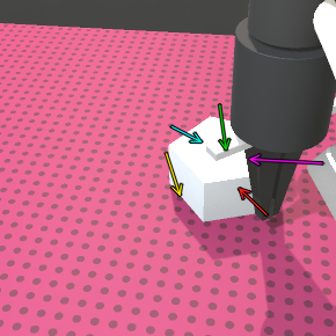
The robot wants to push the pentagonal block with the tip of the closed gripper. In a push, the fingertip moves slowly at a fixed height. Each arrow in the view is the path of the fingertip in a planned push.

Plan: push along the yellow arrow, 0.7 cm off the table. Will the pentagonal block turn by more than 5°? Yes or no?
Yes

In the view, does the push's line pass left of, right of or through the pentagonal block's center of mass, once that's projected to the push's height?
Left of it

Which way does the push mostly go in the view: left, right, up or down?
down

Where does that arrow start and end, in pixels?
From [166, 153] to [179, 194]
